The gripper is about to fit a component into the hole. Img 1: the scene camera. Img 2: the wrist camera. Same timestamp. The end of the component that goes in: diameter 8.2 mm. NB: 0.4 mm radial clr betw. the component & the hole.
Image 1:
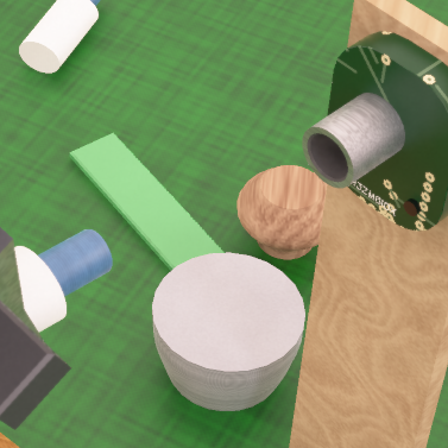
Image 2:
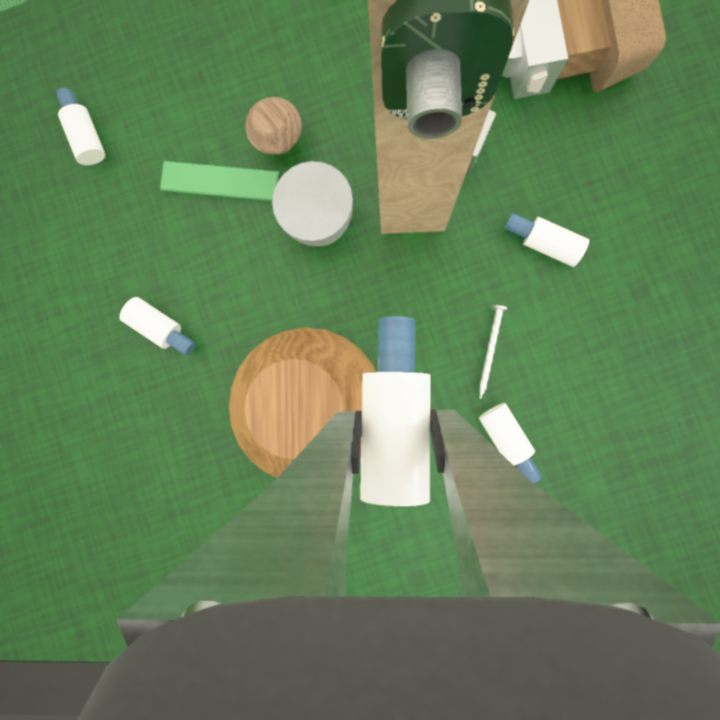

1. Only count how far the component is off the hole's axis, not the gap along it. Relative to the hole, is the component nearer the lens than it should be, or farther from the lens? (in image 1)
Farther
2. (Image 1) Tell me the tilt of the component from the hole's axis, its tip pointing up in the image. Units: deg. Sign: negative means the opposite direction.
-3
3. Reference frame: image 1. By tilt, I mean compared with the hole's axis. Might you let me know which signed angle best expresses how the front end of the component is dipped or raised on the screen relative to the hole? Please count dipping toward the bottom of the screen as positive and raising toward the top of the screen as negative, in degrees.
+3°
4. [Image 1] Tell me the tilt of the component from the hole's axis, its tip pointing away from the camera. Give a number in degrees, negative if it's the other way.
2
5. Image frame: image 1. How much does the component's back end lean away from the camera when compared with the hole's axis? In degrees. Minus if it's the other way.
-2
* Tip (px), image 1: x=98, y=250
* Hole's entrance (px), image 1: x=327, y=157
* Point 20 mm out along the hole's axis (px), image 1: x=246, y=211
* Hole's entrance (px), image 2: x=434, y=124
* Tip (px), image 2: x=396, y=319
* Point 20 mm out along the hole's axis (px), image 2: x=436, y=209
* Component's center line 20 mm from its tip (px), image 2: x=395, y=408
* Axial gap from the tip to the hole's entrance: 0.0453 m
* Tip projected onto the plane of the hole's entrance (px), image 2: x=392, y=125
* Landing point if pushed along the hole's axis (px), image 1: x=288, y=126
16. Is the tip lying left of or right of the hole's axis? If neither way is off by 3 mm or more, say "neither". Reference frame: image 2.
Left
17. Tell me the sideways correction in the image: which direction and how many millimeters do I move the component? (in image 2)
Right, 9.7 mm
